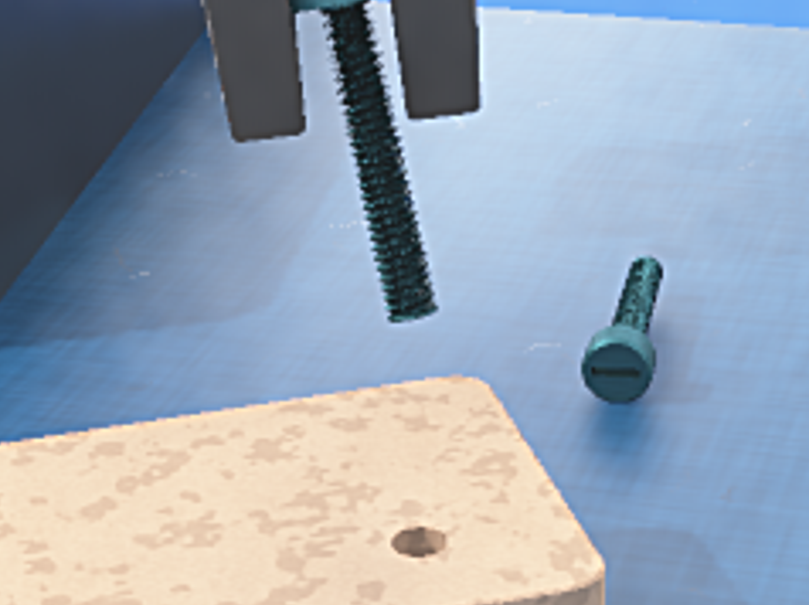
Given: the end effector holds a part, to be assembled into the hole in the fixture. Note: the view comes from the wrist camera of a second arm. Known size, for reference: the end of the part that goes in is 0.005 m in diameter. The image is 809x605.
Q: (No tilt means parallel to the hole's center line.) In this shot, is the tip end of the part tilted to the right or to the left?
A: It's tilted to the right.
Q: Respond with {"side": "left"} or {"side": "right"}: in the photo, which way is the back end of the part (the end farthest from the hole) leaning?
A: {"side": "left"}
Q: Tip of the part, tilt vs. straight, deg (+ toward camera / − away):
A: 15°
